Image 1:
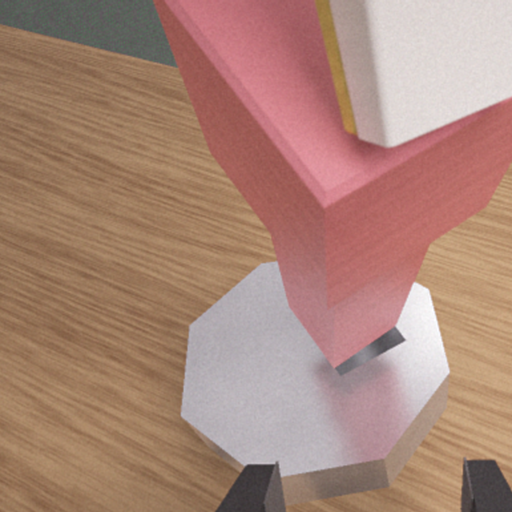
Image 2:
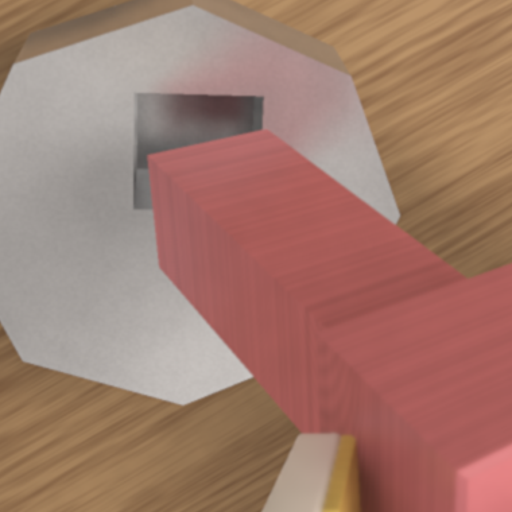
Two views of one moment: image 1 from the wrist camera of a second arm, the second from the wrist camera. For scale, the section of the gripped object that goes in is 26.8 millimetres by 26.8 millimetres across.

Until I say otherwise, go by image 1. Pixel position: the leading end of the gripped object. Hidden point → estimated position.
[343, 316]
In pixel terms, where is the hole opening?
[355, 331]
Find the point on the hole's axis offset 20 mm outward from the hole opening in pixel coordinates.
[349, 298]
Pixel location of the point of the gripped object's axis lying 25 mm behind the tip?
[344, 291]
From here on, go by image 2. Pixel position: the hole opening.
[198, 152]
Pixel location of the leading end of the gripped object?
[211, 195]
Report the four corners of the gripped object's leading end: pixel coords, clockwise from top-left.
[151, 157], [260, 133], [265, 229], [161, 258]
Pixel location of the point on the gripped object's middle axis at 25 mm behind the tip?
[261, 241]
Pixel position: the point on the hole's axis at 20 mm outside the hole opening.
[200, 184]
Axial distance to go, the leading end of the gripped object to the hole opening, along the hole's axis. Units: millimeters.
15.5 mm
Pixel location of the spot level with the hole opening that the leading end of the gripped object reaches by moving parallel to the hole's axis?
[209, 170]
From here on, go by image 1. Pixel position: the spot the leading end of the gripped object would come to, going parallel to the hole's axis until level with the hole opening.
[348, 341]
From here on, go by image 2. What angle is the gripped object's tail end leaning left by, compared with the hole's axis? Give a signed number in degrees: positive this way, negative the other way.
-21
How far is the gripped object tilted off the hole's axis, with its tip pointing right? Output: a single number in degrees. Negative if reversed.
-21
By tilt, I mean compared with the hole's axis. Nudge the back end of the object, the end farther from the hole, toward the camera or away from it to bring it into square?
Toward the camera
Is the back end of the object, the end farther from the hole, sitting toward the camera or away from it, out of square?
Away from it
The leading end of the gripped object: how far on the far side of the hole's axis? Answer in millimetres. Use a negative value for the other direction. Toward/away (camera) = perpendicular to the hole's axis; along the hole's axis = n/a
4.6
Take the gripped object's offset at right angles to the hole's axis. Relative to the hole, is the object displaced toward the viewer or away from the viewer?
Away from the viewer
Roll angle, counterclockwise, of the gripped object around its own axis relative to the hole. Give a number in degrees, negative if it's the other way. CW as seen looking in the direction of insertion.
6
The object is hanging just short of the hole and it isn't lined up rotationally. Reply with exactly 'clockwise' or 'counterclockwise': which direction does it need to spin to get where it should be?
clockwise
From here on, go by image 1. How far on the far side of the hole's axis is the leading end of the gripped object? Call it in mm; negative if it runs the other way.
-3.8
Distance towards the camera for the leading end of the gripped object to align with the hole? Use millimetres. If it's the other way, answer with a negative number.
-3.8
